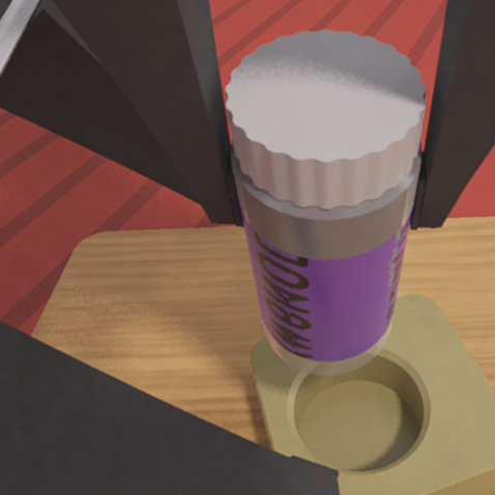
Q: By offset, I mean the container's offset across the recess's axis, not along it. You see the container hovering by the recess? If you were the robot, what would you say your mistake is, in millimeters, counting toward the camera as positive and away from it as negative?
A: -3.6 mm
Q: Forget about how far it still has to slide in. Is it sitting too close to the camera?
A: No
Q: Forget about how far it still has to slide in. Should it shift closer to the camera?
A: Yes
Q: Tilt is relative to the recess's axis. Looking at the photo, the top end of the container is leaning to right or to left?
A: right
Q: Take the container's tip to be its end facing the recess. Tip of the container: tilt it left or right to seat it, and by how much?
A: Right by 2°
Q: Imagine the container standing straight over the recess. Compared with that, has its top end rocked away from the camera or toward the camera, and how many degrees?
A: Toward the camera, 13 degrees.
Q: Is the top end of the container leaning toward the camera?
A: Yes
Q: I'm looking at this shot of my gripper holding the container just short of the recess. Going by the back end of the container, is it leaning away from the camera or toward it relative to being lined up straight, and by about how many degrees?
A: Toward the camera, 13°
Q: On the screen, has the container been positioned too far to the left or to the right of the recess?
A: It has been positioned too far to the left.
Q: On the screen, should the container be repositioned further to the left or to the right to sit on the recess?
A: It should be repositioned further to the right.
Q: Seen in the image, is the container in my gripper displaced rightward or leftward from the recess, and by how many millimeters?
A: Leftward, 8.6 mm
